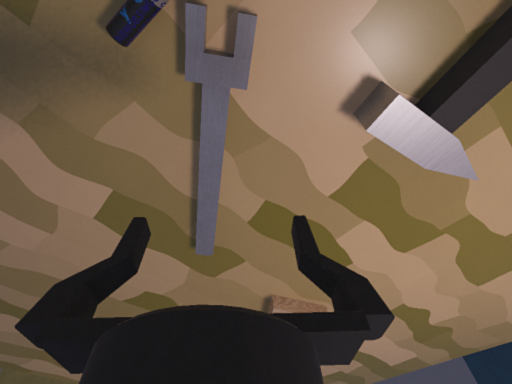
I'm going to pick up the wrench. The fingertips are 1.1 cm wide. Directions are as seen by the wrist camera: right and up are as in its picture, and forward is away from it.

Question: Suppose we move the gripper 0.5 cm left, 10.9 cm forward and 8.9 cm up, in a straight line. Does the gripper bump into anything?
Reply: Yes

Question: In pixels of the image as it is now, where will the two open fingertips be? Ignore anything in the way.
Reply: (195, 100) and (268, 100)

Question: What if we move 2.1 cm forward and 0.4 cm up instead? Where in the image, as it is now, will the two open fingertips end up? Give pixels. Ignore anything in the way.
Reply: (165, 213) and (286, 212)

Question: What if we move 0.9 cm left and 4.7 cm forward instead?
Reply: (165, 216) and (266, 215)
